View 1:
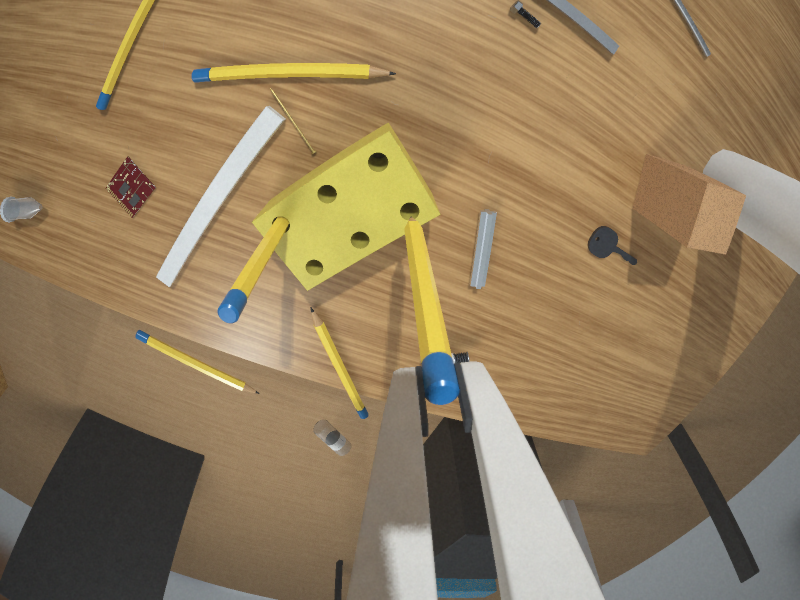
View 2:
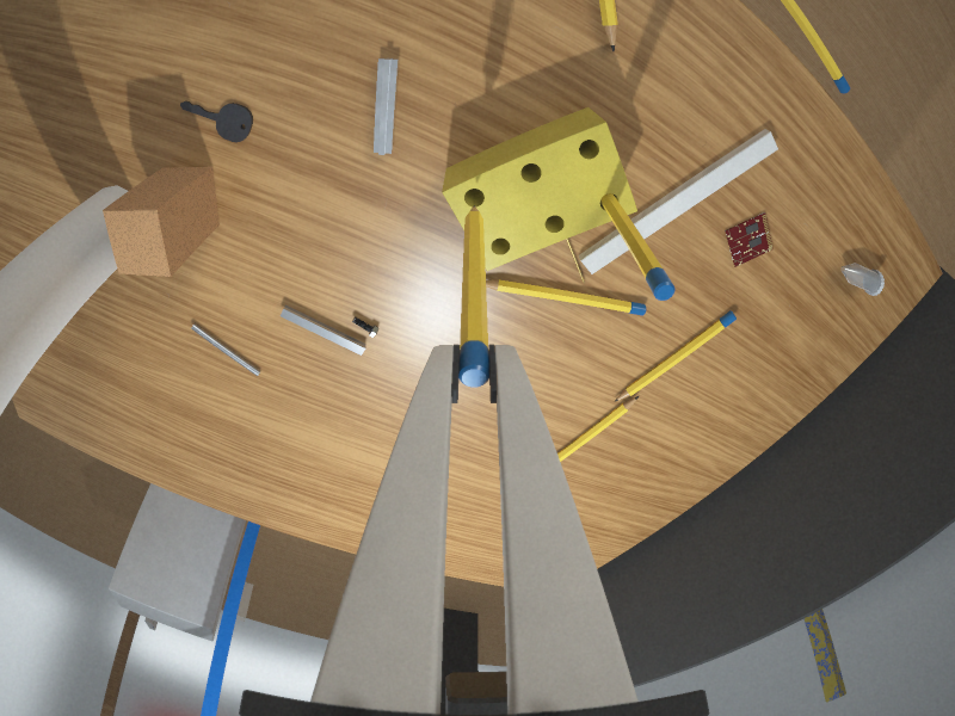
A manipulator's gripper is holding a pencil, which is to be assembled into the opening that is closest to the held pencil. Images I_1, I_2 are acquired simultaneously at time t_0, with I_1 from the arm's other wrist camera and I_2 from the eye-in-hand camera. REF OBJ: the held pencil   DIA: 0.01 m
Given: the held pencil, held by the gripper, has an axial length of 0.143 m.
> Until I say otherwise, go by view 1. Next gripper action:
It's lined up and straight, so guide it straight in.
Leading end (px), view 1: (411, 217)
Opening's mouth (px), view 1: (409, 211)
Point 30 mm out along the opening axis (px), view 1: (413, 229)
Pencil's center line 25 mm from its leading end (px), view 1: (414, 233)
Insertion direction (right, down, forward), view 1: [-0.03, -0.54, 0.84]
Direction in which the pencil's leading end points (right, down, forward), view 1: [-0.03, -0.54, 0.84]
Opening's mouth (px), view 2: (474, 197)
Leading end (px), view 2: (474, 206)
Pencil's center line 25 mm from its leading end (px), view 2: (474, 223)
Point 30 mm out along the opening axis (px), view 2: (474, 217)
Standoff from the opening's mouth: 12 mm
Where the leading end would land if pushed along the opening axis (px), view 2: (474, 198)
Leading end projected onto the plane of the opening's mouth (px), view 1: (409, 210)

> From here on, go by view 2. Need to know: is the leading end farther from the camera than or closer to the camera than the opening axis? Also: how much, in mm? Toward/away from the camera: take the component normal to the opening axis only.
1 mm farther
